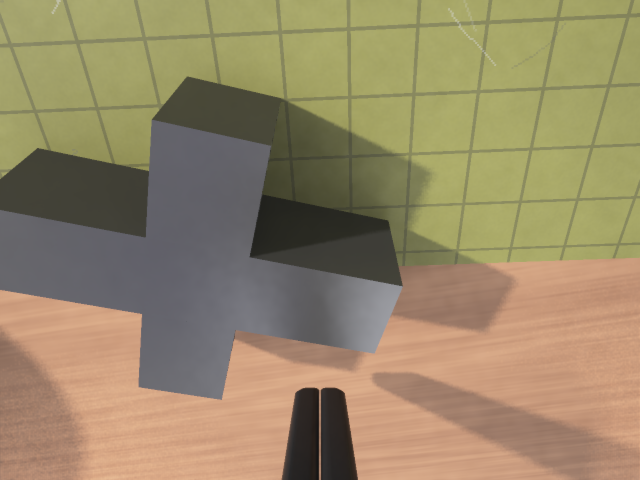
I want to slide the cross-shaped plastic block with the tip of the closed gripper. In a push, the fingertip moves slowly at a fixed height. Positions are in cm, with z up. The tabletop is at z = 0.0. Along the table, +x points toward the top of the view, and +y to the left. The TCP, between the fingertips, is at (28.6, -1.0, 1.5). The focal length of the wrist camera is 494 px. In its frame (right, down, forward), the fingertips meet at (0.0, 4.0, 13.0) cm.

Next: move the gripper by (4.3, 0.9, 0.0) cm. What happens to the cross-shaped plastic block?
It slides, and turns counterclockwise by about 20° (seen from above).
